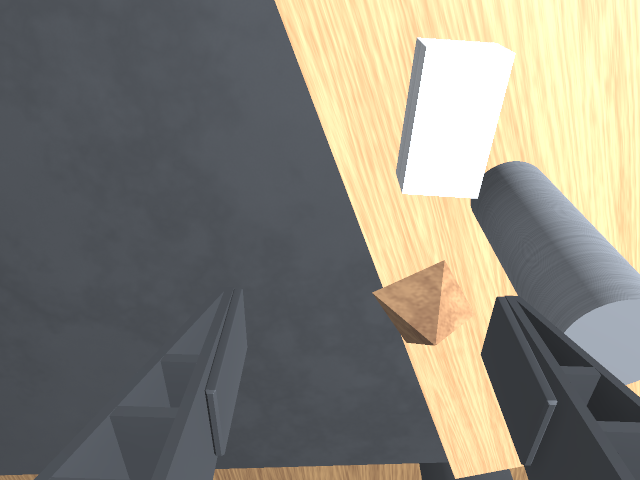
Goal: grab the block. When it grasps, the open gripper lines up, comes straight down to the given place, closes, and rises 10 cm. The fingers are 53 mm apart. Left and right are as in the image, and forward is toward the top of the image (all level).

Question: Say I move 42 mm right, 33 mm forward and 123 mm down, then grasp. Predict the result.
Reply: It's held firmly, and lifts cleanly.

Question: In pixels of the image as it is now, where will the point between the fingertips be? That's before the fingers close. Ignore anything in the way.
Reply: (454, 56)

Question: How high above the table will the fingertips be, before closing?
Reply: 12 mm
